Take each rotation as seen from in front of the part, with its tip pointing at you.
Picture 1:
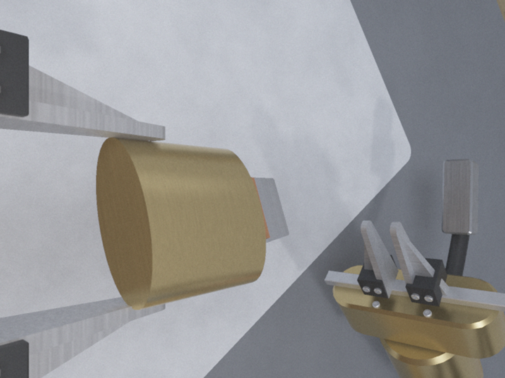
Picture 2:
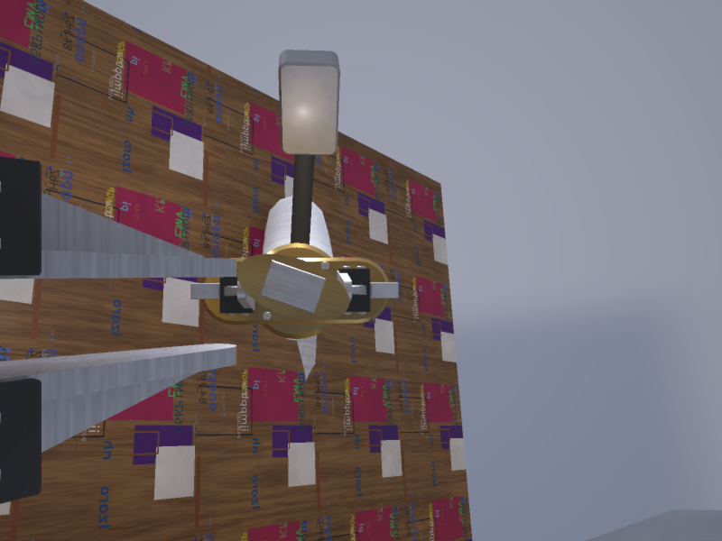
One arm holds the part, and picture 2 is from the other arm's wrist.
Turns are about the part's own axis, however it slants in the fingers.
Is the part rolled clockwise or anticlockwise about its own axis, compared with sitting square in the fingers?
clockwise
